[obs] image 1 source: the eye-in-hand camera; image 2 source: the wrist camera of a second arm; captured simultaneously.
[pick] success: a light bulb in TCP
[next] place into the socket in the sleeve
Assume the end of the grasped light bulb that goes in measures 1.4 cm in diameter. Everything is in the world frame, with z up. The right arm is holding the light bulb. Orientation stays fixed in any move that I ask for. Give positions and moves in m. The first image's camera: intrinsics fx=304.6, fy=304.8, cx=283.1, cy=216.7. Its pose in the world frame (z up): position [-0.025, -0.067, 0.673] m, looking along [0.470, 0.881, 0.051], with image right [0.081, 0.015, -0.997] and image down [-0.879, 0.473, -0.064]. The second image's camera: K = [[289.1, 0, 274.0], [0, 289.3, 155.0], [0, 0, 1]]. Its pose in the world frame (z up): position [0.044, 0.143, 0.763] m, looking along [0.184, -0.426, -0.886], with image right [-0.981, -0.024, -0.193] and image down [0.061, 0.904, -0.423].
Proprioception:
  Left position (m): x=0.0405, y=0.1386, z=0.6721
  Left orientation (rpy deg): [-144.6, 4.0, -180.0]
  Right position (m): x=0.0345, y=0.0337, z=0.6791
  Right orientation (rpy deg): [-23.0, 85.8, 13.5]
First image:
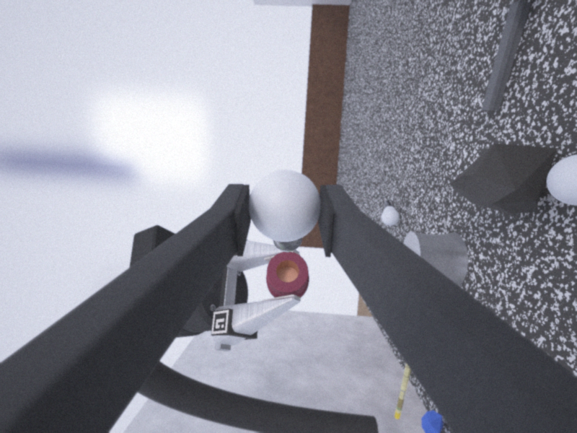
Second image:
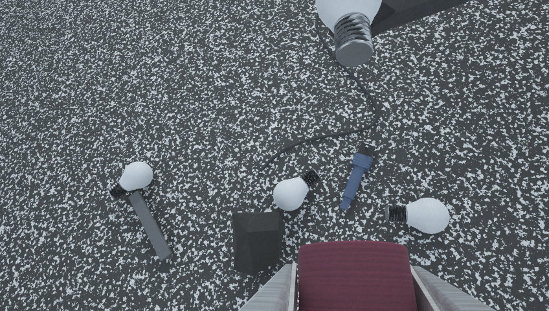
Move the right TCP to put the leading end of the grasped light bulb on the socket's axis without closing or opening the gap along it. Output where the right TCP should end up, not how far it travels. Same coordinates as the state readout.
x=0.0419, y=0.0337, z=0.6800

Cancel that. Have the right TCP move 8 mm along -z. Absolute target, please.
x=0.0345, y=0.0337, z=0.6711
